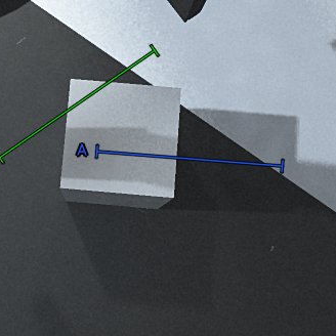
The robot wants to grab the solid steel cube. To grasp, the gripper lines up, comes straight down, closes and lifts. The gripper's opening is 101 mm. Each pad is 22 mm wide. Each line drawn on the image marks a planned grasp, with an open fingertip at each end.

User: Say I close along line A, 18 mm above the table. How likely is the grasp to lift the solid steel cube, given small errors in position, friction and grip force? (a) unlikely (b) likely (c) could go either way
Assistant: a
